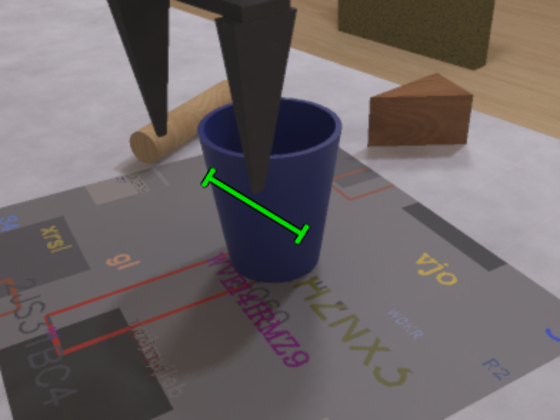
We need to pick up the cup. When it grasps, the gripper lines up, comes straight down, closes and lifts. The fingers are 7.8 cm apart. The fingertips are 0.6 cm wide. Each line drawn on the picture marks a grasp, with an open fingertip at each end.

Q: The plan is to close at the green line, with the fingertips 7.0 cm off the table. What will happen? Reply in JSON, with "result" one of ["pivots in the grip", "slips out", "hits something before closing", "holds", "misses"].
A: {"result": "hits something before closing"}
